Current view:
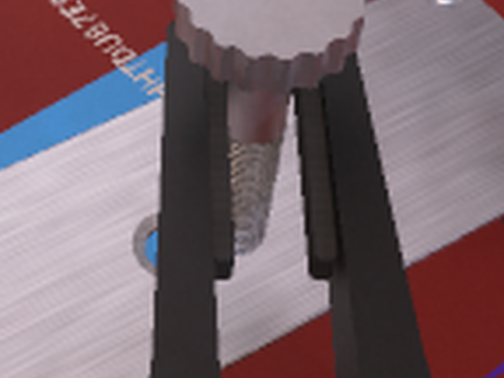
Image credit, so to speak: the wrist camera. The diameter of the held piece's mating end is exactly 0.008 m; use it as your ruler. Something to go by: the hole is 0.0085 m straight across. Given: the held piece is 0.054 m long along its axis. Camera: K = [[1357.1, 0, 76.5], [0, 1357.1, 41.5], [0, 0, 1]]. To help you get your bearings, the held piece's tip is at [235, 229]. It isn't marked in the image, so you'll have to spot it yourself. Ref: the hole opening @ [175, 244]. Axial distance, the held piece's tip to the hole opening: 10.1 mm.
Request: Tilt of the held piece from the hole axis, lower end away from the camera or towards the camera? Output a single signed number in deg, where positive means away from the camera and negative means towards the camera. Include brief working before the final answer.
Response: If it were straight, the held piece would be seen about 37° from end-on
It's seen about 27° from end-on
Its top leans 37 - 27 = 10° towards the camera, so its lower end points away from the camera
=> +10
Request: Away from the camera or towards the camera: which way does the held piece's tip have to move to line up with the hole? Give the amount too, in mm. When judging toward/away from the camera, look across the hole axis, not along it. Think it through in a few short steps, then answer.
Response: Lower end at [235, 229], hole at [175, 244]
Gap along the axis ≈ 10.1 mm
Pushed straight in, it lands at [229, 273]
Its miss has a component of 21.6 px towards the camera
Scale that way ≈ 6.02 px/mm
Offset = 21.6 / 6.02 = 3.6 mm
=> 3.6 mm away
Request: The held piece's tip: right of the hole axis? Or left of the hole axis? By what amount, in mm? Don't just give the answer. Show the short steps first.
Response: Lower end at [235, 229], hole at [175, 244]
Gap along the axis ≈ 10.1 mm
Pushed straight in, it lands at [229, 273]
Its miss has a component of 56.7 px right
Scale that way ≈ 7.34 px/mm
Offset = 56.7 / 7.34 = 7.7 mm
=> 7.7 mm right
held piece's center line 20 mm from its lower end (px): [246, 152]
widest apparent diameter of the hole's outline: 62 px
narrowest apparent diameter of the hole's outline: 50 px
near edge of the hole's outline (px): [172, 269]
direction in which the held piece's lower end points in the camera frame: [0.03, 0.57, 0.82]
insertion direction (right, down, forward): [0.00, 0.69, 0.72]
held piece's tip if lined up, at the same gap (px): [179, 200]
